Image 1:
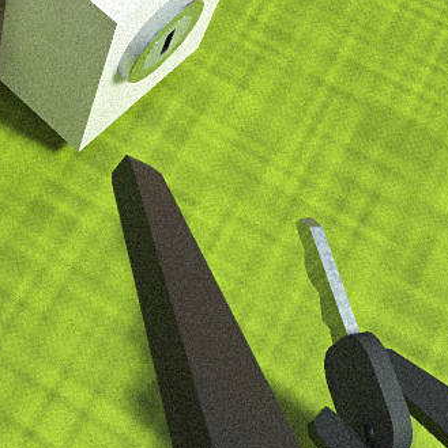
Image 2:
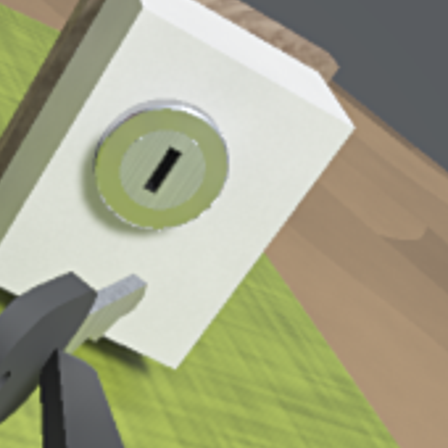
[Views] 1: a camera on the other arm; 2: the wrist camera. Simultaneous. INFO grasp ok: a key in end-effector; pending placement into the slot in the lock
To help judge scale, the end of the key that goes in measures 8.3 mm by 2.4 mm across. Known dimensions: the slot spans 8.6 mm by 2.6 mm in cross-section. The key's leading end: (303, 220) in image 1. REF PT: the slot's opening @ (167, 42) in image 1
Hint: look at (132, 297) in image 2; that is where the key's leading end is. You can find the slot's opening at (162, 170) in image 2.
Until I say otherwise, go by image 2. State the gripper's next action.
Tilt the key's rear end 23° right and 24° away from the camera, pivoting on its tip. Move the key 0.0087 m right and 0.0029 m away from the camera. Then slide it straight in.
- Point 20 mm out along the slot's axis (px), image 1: (242, 105)
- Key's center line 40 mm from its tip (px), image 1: (376, 429)
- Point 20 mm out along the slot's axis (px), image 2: (177, 223)
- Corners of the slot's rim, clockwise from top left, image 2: (169, 145), (183, 152), (155, 194), (142, 187)
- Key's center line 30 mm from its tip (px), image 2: (32, 350)
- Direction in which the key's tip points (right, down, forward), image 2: [0.46, -0.26, 0.85]
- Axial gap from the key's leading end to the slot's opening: 0.0435 m
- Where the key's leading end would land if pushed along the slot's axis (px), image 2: (108, 168)
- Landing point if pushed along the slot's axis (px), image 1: (136, 75)
